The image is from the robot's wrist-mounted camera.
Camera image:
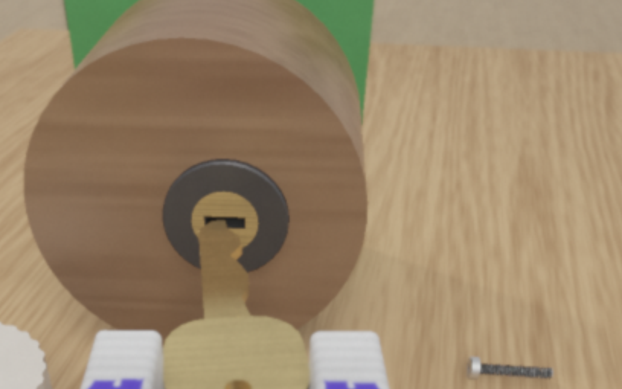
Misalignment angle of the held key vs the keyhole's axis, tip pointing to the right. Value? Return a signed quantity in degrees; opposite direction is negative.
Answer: -10
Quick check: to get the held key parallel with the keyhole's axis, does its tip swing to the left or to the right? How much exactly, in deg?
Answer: Right, 10°
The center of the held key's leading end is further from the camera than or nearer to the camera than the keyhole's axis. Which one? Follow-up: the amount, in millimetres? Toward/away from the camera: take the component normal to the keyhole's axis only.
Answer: Nearer, 4.9 mm
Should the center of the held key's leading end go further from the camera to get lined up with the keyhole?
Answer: Yes
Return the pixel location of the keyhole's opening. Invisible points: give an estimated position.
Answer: (224, 222)
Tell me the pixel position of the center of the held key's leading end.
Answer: (218, 225)
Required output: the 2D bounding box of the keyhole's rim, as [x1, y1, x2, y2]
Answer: [203, 215, 245, 228]
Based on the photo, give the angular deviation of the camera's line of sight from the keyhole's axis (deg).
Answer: 29°
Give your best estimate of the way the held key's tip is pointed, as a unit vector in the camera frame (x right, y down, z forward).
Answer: [-0.04, -0.62, 0.78]
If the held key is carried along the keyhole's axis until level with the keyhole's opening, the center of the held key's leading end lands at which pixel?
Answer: (224, 201)
